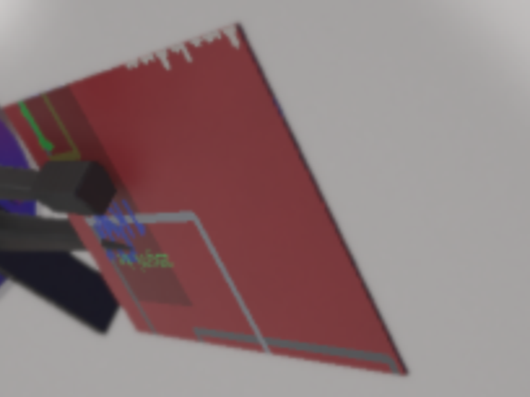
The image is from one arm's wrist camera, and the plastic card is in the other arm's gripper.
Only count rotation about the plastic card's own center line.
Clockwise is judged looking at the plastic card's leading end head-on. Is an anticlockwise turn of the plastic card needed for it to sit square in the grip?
yes
